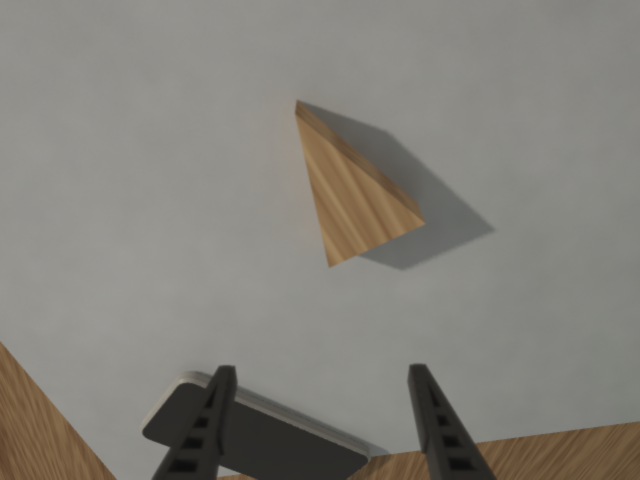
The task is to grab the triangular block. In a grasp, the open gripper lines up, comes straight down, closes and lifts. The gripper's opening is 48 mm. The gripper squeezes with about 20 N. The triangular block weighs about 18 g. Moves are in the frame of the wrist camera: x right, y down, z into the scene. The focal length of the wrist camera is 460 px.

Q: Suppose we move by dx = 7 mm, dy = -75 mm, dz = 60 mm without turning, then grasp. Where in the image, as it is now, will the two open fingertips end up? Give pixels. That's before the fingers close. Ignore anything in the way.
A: (279, 148) and (395, 147)

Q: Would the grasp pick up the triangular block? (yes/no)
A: yes

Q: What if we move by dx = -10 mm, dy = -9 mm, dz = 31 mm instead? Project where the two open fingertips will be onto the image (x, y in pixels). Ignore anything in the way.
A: (225, 321) and (363, 320)

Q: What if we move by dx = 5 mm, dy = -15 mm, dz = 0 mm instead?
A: (256, 321) and (427, 320)
